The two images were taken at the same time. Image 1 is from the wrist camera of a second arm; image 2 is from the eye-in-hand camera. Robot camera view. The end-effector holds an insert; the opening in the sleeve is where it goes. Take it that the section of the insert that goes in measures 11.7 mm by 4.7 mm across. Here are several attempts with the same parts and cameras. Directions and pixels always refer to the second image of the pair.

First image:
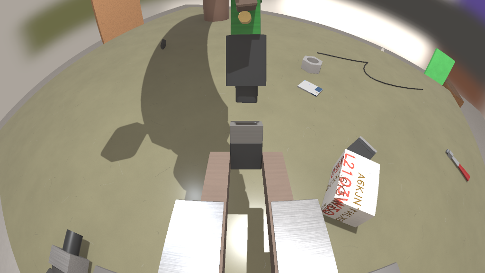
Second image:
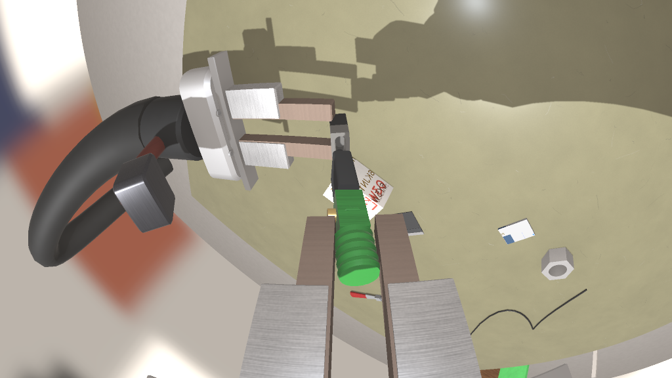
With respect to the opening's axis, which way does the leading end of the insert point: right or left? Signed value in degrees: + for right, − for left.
-2

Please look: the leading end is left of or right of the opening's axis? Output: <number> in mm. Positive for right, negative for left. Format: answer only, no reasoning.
-1.7

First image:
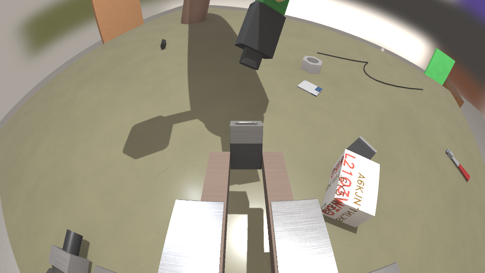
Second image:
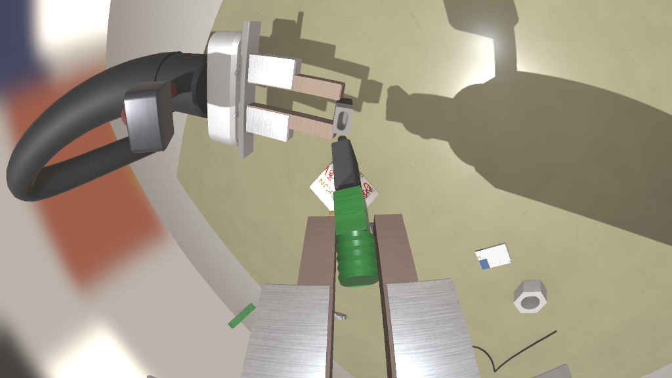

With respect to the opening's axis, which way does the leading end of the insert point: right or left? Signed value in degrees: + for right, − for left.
-5

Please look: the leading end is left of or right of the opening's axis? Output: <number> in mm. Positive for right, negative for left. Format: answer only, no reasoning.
+0.8

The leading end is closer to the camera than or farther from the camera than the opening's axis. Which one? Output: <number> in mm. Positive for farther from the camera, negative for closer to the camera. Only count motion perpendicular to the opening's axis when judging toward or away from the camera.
+1.3

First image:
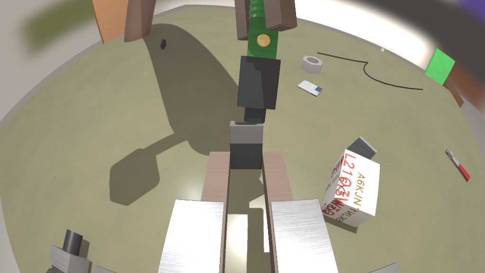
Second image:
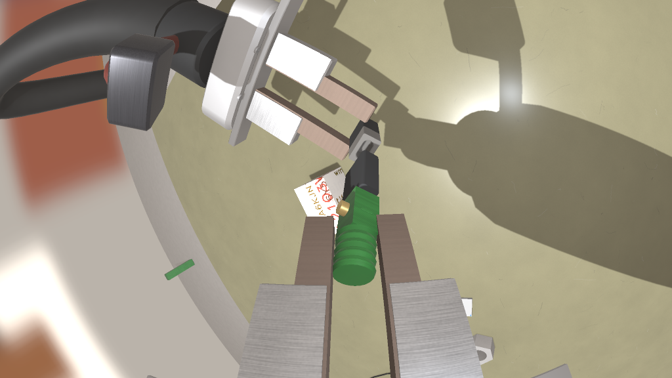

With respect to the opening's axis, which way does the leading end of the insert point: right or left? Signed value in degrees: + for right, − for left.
+3

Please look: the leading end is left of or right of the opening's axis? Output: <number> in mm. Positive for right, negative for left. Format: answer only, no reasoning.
-1.5

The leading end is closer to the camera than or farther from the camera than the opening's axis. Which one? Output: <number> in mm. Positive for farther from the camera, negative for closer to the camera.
+4.4
